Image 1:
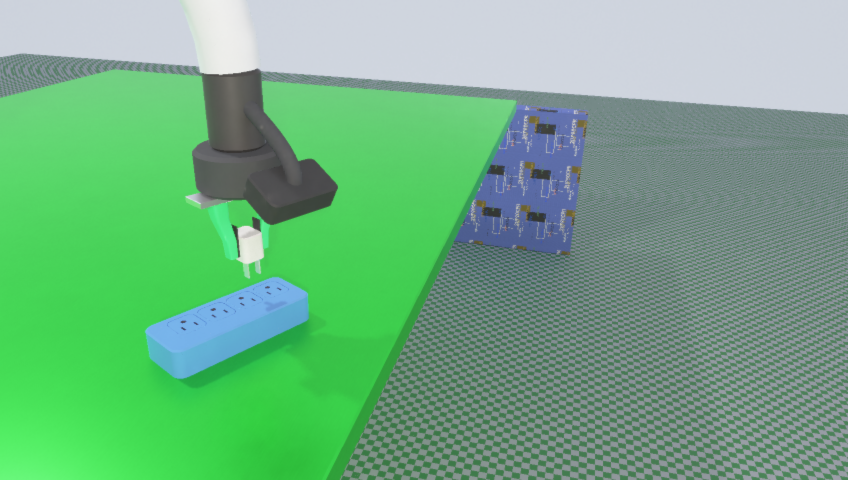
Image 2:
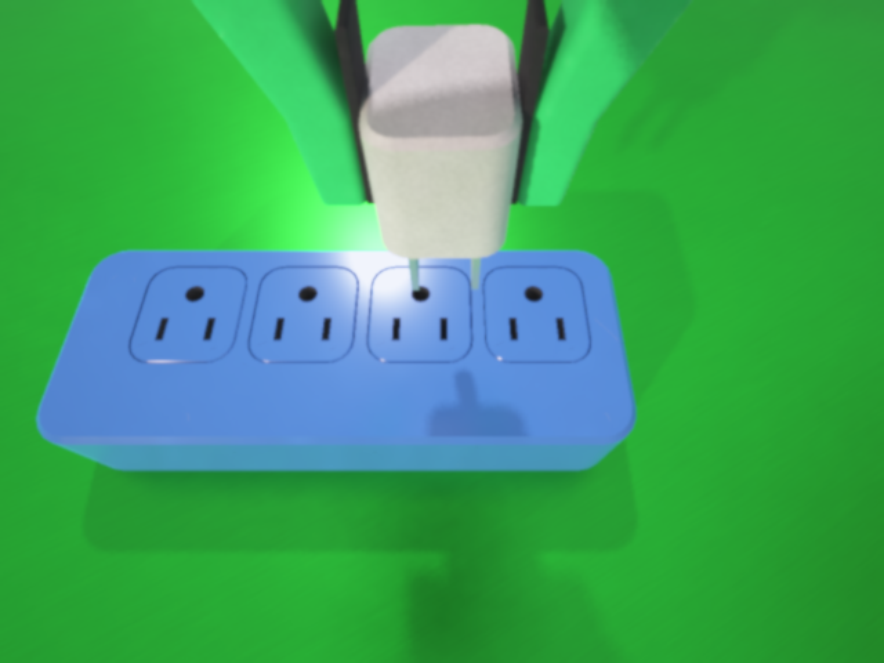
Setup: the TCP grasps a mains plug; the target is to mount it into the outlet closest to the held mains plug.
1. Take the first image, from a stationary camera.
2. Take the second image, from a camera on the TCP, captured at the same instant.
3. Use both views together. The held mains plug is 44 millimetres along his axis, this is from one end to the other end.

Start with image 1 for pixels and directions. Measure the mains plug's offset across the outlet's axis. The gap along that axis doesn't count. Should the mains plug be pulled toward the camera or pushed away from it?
pulled

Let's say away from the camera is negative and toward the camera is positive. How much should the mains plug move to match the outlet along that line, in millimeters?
+1.2 mm

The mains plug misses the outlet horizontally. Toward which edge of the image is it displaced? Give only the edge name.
right

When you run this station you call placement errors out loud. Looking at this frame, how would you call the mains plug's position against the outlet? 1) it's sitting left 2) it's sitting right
2
